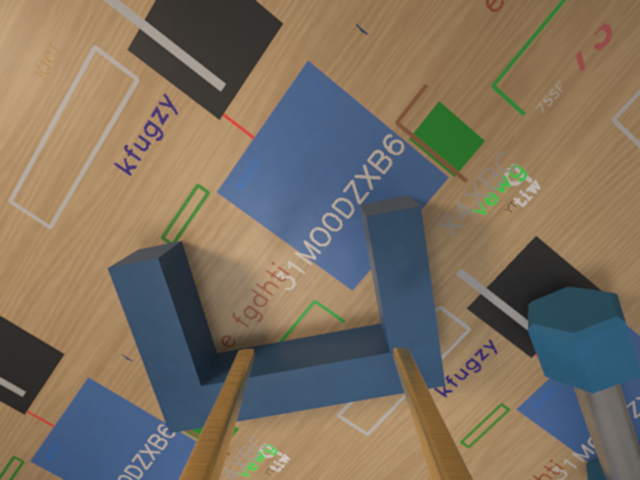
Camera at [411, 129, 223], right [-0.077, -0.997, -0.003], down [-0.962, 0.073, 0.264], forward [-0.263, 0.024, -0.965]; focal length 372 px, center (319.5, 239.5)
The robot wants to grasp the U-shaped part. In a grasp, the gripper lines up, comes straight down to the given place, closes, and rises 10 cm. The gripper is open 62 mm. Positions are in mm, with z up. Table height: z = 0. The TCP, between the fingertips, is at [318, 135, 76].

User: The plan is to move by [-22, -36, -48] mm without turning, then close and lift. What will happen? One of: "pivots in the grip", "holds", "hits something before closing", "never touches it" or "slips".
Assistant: holds

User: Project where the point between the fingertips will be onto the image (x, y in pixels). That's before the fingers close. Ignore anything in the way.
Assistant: [386, 337]

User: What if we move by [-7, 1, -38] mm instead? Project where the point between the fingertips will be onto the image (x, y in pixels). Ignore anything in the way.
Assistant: [321, 325]

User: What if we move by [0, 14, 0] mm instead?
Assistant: [293, 355]

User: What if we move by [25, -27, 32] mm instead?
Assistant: [396, 335]

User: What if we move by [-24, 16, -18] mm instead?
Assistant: [295, 378]

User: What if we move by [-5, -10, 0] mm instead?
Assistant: [347, 361]

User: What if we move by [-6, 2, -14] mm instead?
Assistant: [320, 349]

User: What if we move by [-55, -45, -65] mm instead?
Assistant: [398, 367]

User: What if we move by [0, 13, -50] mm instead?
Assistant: [300, 307]
